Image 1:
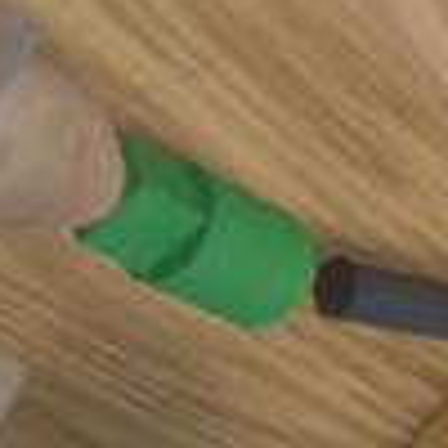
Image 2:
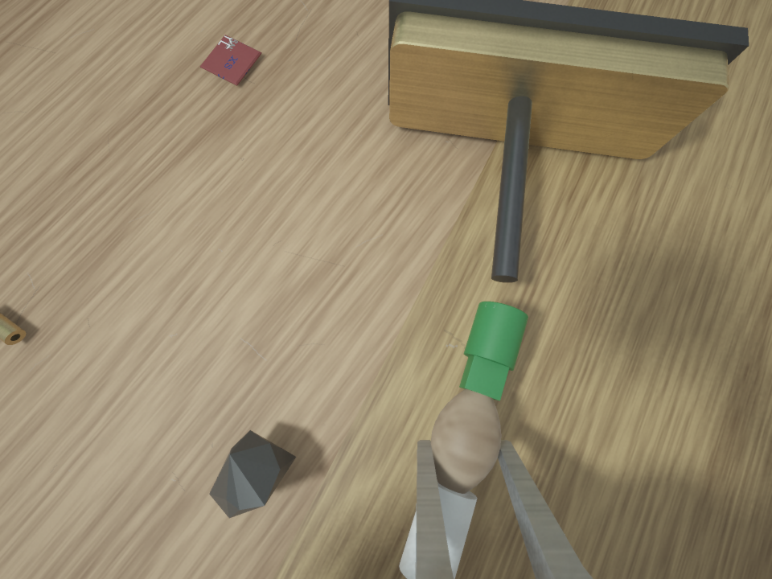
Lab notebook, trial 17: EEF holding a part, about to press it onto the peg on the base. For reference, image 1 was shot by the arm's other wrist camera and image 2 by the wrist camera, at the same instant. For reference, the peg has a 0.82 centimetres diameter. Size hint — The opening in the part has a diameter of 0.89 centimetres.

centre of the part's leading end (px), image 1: [264, 269]
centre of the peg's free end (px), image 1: [334, 287]
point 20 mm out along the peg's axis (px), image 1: [203, 254]
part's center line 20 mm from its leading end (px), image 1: [145, 210]
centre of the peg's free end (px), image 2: [504, 279]
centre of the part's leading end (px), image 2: [503, 310]
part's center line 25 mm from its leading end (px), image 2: [480, 386]
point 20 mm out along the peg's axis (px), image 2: [498, 341]
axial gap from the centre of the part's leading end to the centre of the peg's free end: 10 mm
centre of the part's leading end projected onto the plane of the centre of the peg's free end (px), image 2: [505, 280]
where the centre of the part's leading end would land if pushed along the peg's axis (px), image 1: [326, 284]
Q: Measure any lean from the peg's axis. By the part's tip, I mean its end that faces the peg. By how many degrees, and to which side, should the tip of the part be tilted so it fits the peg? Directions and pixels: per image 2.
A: 10.5° to the left
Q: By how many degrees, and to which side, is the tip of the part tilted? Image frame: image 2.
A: 10.5° to the right
